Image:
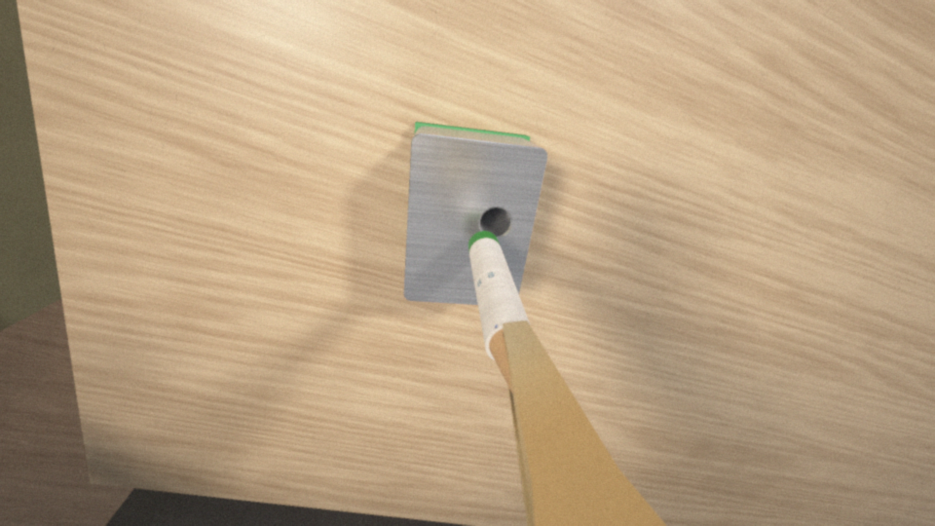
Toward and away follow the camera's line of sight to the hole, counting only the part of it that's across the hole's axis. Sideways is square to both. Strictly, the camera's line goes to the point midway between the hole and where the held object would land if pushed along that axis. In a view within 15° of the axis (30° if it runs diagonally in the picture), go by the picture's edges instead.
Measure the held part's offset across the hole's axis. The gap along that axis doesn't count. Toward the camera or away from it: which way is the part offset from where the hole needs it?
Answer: Away
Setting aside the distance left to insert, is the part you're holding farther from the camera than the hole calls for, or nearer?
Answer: Farther
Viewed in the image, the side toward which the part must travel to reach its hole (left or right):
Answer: Right
